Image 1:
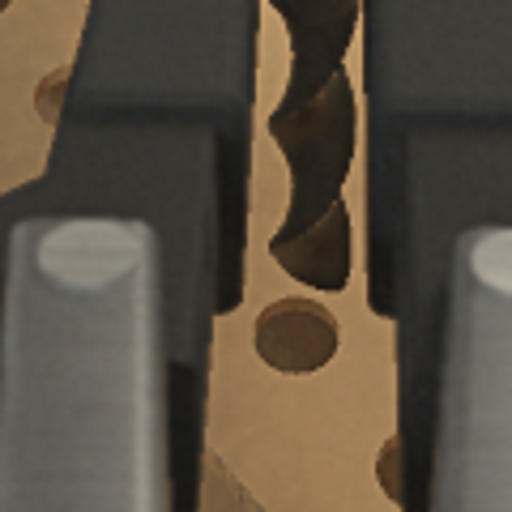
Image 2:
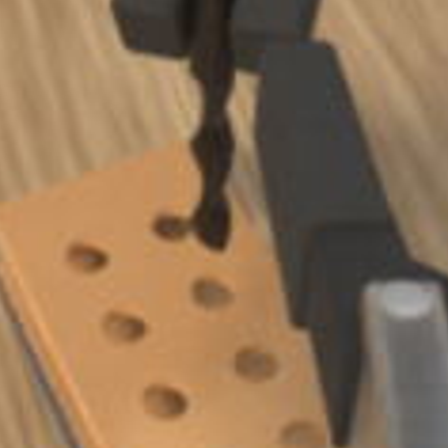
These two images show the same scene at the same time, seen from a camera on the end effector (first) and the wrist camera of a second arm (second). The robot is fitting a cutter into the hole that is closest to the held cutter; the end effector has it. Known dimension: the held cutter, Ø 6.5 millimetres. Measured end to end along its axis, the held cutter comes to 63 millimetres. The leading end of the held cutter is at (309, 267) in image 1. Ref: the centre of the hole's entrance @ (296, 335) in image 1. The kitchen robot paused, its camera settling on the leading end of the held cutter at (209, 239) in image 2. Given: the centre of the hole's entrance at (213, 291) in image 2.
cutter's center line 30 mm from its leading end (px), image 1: (312, 34)
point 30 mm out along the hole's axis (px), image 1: (300, 114)
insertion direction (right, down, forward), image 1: [-0.02, 0.71, 0.70]
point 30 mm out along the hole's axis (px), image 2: (214, 165)
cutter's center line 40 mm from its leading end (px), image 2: (213, 44)
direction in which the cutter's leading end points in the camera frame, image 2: [0.05, 0.77, 0.64]
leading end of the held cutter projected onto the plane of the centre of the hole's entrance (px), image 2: (209, 285)
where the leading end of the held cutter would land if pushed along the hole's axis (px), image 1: (307, 347)
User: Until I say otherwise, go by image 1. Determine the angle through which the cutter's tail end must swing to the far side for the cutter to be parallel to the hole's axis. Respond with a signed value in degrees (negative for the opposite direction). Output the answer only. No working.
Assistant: +1
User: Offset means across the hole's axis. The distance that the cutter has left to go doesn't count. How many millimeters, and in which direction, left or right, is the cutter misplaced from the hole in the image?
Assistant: 1 mm, right
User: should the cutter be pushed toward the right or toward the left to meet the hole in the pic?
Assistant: toward the left
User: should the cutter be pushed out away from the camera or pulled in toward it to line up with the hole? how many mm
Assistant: pushed out away from the camera, 1 mm
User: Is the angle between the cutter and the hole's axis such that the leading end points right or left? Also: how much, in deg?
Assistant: 0 degrees
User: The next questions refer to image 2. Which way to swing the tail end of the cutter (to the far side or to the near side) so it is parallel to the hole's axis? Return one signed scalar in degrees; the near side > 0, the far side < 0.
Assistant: +1
